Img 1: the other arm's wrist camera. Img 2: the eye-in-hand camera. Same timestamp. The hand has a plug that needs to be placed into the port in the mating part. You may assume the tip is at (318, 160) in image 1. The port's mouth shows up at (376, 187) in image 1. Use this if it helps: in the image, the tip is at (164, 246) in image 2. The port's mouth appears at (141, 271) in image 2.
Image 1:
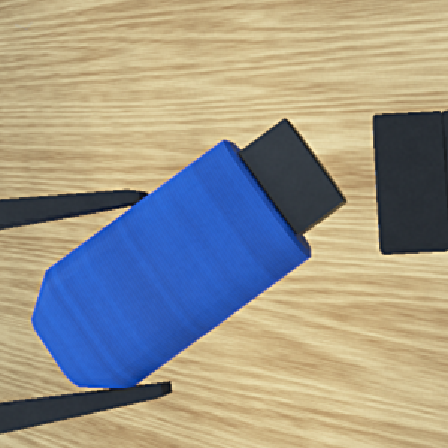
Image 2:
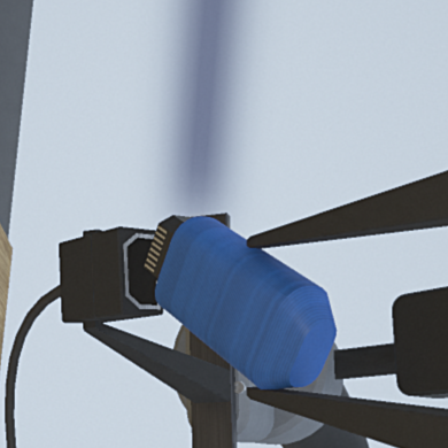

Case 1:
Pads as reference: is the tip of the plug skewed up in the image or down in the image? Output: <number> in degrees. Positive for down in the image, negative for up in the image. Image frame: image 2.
-28
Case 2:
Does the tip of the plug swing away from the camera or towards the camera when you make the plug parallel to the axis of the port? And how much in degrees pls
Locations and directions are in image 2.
11 degrees towards
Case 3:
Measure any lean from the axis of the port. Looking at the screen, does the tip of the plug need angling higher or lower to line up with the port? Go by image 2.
Lower
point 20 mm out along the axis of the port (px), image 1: (244, 194)
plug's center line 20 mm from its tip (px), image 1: (212, 238)
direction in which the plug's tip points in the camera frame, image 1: [0.81, -0.59, -0.02]
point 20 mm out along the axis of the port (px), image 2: (203, 259)
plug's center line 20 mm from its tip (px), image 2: (217, 285)
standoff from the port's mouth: 8.5 mm
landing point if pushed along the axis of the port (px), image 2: (139, 251)
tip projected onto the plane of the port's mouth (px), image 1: (375, 157)
